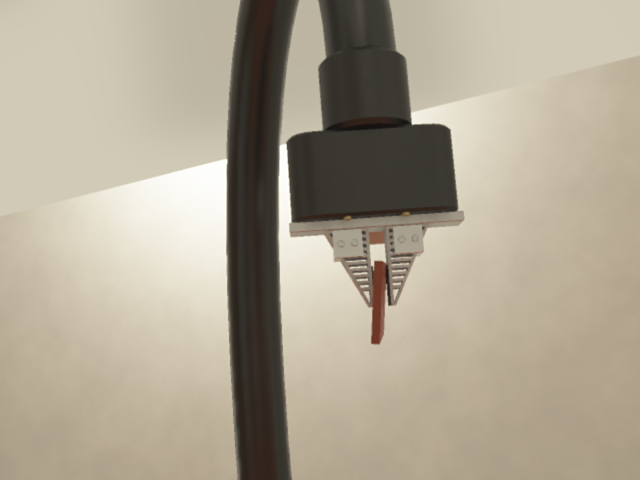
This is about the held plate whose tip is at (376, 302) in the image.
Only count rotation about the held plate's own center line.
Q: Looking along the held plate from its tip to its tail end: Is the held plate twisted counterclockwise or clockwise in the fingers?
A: clockwise
